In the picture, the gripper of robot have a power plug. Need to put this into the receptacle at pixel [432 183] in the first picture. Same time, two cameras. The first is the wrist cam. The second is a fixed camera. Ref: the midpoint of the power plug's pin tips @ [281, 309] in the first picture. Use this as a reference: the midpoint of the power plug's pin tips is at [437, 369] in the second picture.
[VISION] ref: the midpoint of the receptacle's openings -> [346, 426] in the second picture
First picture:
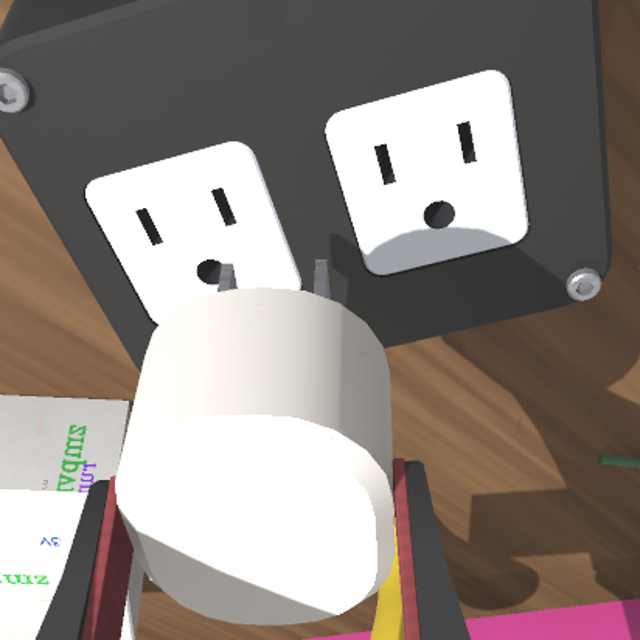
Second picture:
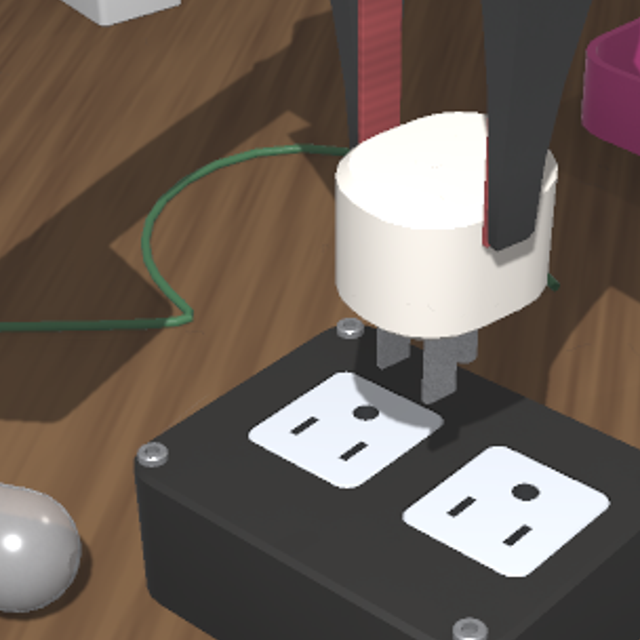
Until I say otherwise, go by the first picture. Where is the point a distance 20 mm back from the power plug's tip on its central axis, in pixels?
[272, 406]

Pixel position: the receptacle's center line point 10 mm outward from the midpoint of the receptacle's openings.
[438, 219]

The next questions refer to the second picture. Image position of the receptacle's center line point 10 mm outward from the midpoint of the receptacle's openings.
[345, 384]

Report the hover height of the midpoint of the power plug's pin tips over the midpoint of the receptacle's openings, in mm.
25

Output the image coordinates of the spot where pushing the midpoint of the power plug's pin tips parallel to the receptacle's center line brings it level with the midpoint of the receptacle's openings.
[435, 480]

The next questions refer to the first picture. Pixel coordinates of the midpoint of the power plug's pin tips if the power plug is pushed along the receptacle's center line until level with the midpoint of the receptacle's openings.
[282, 210]

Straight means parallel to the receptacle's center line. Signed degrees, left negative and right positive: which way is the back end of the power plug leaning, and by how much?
-3°

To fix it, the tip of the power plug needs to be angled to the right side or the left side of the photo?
It needs to be angled to the left side.

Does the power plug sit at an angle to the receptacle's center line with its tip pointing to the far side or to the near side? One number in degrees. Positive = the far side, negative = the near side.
1

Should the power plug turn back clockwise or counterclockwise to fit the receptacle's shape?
counterclockwise

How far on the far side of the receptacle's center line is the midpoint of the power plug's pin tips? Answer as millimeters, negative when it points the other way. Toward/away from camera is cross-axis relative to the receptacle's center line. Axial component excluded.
2

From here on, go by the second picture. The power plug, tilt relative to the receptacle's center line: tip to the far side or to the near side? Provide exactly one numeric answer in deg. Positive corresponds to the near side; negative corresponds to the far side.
-3

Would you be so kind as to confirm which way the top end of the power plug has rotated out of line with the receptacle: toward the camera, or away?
Toward
